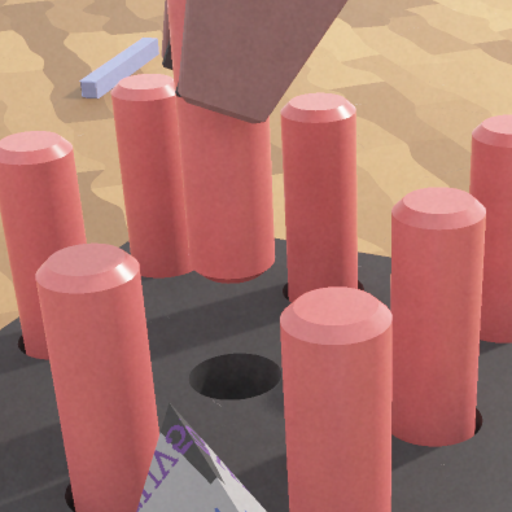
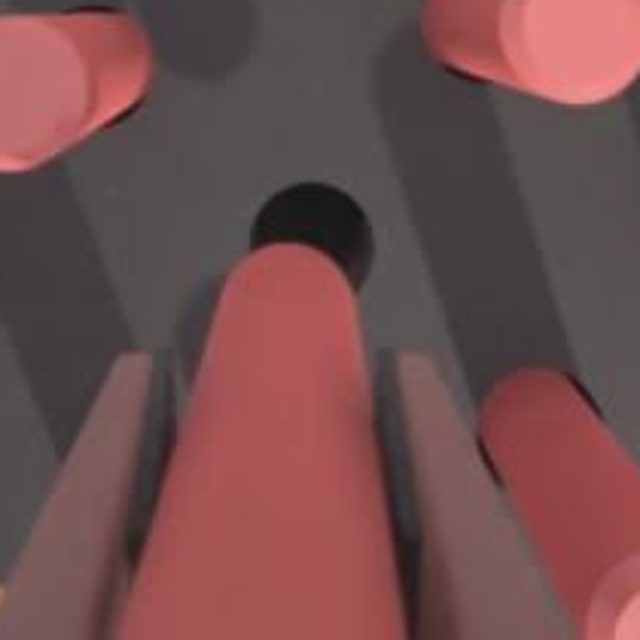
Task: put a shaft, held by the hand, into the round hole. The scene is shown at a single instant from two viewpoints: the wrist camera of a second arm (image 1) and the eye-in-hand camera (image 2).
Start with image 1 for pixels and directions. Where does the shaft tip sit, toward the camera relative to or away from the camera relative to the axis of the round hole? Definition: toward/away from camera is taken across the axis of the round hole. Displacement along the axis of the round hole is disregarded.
toward
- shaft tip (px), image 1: [232, 268]
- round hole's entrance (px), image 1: [235, 375]
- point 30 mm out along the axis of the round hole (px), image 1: [223, 226]
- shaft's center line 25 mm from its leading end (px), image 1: [224, 130]
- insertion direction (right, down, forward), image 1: [0.02, 0.85, 0.53]
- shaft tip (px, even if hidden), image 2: [287, 307]
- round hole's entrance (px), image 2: [311, 246]
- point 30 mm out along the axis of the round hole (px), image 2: [323, 322]
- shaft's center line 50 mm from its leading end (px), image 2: [266, 609]
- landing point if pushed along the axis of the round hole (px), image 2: [285, 250]
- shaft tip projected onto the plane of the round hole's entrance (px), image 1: [241, 385]

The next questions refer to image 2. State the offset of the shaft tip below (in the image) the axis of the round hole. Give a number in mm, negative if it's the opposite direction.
0.5

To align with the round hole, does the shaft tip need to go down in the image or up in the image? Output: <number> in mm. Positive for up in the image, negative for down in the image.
0.5
